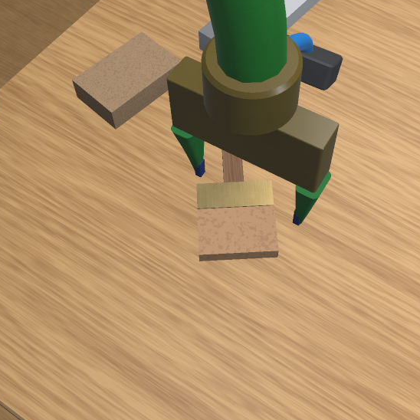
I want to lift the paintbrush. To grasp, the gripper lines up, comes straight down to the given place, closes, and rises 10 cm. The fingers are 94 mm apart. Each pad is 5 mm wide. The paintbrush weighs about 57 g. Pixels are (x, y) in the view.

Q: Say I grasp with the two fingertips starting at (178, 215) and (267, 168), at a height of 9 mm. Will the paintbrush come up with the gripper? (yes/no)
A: yes
